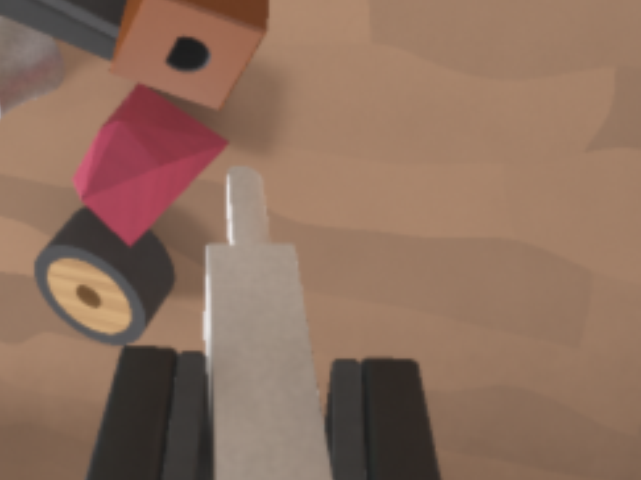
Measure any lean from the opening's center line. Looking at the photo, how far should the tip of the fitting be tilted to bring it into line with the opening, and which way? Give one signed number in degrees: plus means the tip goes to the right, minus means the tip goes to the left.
5°
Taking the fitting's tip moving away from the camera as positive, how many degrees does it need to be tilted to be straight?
-15°
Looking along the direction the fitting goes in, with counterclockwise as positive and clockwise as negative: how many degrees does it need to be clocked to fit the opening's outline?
-20°
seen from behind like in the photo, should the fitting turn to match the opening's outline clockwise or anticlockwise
clockwise
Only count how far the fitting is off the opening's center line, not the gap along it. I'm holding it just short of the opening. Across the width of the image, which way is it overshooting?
To the right.
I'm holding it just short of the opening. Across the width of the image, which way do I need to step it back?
To the left.
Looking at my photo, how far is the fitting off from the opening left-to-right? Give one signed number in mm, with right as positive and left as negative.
+7.6 mm
